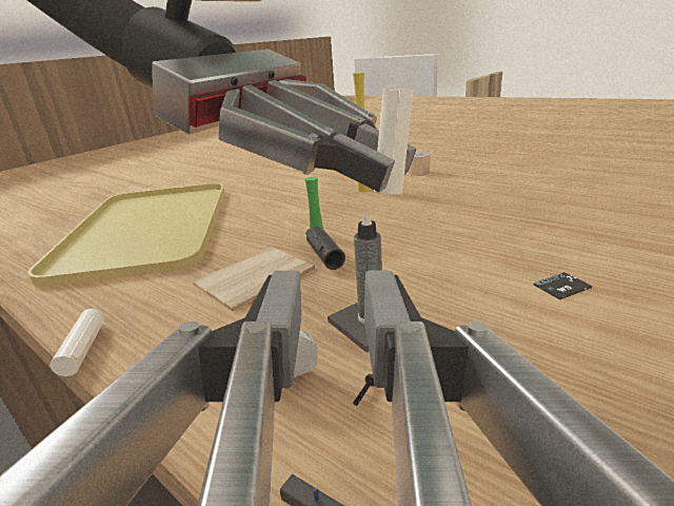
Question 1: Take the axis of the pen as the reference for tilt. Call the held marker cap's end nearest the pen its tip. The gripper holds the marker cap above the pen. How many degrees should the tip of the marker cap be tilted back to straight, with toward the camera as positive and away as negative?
-11°

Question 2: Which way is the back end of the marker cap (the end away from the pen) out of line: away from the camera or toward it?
Away from the camera

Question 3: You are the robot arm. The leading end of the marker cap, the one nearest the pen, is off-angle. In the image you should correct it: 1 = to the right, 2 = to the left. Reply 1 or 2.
1

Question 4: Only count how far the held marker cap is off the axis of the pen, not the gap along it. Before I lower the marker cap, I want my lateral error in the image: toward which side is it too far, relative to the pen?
The right.

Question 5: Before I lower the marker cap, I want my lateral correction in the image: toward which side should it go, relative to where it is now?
The left.

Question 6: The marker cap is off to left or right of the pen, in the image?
Right

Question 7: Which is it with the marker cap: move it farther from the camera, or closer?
Move it farther from the camera, 7.7 mm.

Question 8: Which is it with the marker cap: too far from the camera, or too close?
Too close to the camera, 7.7 mm.
